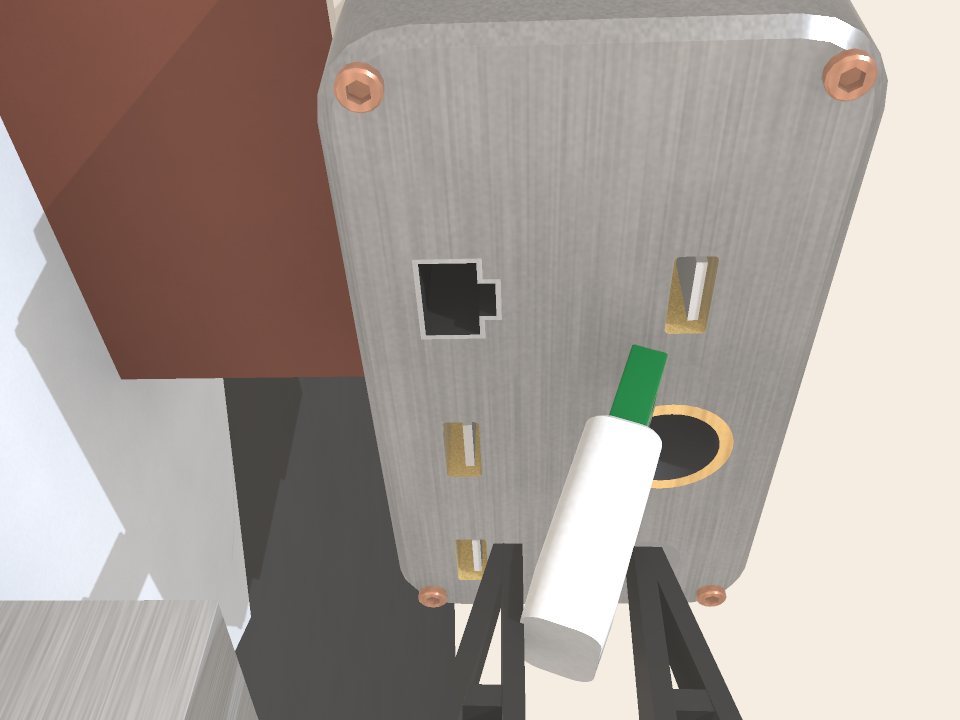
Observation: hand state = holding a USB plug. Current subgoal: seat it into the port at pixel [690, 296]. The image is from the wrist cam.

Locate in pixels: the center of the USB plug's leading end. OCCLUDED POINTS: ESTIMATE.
[644, 376]
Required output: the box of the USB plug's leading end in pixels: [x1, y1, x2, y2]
[621, 342, 668, 407]
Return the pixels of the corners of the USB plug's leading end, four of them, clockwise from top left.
[632, 342], [668, 352], [655, 407], [621, 398]
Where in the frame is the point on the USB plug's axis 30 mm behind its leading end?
[578, 585]
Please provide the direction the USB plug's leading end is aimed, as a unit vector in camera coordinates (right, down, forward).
[0.34, -0.75, 0.57]
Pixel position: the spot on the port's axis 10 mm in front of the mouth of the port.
[702, 354]
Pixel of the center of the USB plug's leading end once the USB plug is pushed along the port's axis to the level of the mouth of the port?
[640, 349]
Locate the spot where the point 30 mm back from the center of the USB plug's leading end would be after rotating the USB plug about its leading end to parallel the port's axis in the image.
[673, 584]
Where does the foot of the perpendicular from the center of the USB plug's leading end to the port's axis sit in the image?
[696, 323]
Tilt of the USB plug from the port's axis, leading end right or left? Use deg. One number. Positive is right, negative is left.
20
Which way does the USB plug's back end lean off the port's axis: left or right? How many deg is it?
Left, 20°
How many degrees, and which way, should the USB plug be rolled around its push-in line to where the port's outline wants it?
3° counterclockwise.
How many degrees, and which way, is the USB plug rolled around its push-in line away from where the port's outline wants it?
3° clockwise.
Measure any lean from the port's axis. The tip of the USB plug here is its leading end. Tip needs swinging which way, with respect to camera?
Away from the camera.
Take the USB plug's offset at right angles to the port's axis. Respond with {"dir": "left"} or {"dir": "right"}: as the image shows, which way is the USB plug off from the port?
{"dir": "left"}
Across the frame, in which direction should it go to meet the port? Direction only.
right
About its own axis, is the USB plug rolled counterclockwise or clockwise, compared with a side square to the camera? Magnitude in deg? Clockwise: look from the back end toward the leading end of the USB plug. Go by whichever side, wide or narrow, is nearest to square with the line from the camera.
Counterclockwise, 3°
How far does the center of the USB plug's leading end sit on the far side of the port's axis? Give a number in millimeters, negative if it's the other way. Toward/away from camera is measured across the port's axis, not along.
7.7
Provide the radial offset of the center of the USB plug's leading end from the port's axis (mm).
10.6 mm
